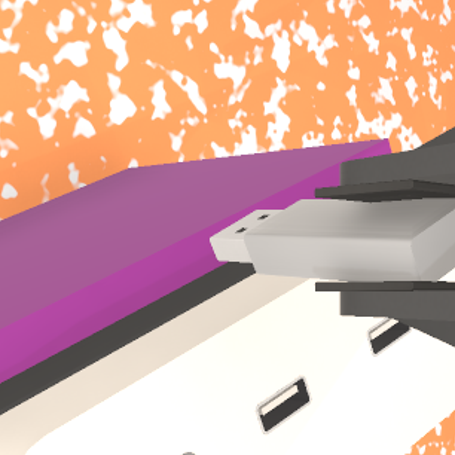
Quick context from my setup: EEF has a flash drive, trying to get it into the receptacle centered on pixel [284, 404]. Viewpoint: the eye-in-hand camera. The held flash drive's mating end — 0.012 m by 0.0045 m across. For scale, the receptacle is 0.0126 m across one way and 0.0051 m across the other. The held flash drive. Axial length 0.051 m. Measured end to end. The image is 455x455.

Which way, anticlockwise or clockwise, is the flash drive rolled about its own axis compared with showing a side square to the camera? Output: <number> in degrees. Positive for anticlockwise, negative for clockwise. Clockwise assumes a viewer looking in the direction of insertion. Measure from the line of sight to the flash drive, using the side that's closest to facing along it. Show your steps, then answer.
Across its leading end, its midline runs from (233, 223) to (242, 245)
Square to the camera, that would run from (237, 222) to (237, 247)
So it's rolled about 28° anticlockwise
Answer: 28
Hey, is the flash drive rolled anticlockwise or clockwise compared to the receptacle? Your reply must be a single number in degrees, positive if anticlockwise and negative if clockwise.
5
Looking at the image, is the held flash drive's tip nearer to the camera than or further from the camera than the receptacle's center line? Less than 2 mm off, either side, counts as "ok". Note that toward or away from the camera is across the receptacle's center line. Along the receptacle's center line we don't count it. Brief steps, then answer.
Leading end at (237, 234), receptacle at (284, 404)
Gap along the axis ≈ 0.6 mm
Pushed straight in, it lands at (235, 234)
Its miss has a component of 58.6 px nearer to the camera
Scale that way ≈ 4.09 px/mm
Offset = 58.6 / 4.09 = 14.3 mm
Answer: nearer
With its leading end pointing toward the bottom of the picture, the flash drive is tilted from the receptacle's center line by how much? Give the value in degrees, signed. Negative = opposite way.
-3
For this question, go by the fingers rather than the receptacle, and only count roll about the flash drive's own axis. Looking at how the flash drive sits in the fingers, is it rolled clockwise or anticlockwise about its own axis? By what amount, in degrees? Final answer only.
28 deg anticlockwise
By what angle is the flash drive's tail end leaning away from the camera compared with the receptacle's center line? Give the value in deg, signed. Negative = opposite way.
-4
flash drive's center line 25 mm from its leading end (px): (329, 238)
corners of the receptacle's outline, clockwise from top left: (257, 408), (302, 377), (310, 400), (265, 432)
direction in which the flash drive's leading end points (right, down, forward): [-0.68, -0.06, 0.73]
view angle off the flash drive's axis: 36 deg
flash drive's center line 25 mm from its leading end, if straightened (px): (337, 231)
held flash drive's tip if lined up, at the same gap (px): (286, 404)
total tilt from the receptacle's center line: 5 deg
